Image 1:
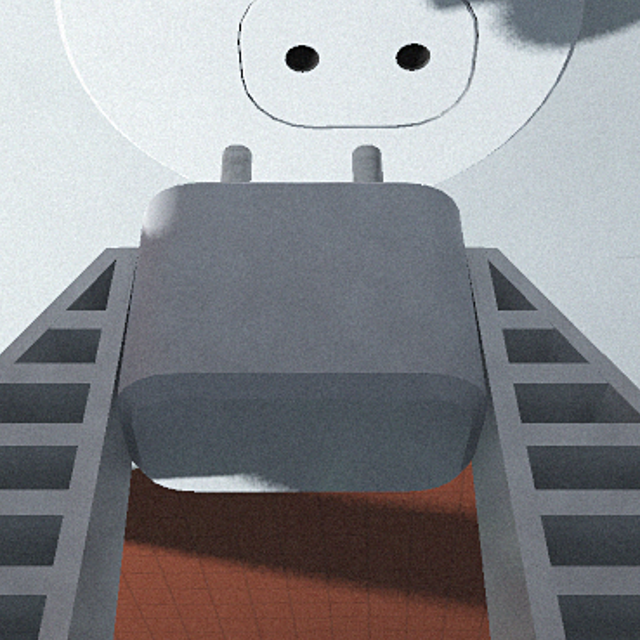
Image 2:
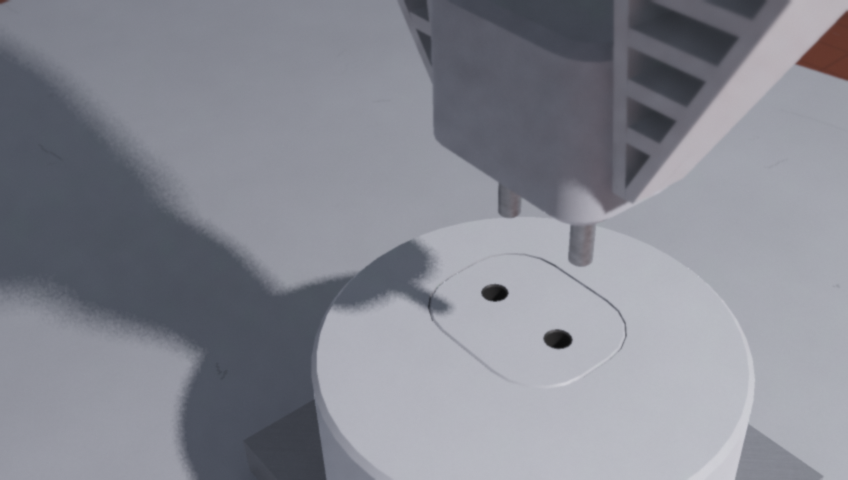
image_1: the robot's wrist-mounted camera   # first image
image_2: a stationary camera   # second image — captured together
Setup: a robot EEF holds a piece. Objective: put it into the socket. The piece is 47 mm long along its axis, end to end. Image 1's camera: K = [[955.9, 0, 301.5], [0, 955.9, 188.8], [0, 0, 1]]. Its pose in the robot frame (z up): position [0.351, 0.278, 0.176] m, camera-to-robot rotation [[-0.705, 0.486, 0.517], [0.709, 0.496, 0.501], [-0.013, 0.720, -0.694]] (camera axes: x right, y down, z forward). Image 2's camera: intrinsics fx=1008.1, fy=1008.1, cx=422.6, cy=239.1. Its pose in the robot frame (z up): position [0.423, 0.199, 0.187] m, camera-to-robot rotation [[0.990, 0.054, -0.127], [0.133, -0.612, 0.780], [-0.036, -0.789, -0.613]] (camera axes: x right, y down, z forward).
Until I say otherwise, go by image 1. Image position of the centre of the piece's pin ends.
(301, 152)
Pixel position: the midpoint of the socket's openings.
(357, 58)
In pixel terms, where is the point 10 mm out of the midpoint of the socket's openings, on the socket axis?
(359, 96)
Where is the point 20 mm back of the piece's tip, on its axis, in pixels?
(301, 259)
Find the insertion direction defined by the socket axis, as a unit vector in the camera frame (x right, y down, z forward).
[0.01, -0.72, 0.69]
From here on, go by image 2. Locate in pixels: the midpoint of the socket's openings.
(525, 315)
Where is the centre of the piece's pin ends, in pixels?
(543, 236)
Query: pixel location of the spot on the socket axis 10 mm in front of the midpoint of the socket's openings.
(526, 278)
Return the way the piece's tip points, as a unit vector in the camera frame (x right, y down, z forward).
[0.03, 0.80, 0.59]
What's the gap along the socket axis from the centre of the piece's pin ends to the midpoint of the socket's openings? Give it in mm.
28.5 mm
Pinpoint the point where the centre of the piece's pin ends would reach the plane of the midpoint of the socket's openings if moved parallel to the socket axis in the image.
(538, 349)
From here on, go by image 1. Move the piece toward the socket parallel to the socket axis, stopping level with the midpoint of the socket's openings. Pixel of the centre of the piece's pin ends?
(304, 35)
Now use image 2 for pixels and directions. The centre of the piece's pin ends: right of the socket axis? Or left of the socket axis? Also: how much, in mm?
2.9 mm right
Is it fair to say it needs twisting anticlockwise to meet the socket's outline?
Yes
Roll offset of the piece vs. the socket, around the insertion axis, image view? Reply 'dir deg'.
cw 1.6
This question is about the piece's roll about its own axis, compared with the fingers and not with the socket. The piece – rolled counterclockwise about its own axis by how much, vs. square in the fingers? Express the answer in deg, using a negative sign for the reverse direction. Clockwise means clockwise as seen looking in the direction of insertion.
0.0
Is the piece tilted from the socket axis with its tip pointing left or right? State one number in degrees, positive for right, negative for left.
-0.4
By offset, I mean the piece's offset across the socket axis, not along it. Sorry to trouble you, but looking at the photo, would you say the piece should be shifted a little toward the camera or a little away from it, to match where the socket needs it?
away
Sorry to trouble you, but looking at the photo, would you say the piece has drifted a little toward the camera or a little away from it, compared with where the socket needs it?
toward
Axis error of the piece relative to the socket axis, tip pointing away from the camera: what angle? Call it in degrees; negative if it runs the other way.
-1.4
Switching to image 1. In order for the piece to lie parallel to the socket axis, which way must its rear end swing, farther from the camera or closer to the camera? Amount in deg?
1.3 deg closer
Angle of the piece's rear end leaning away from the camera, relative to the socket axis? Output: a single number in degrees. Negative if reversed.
1.3
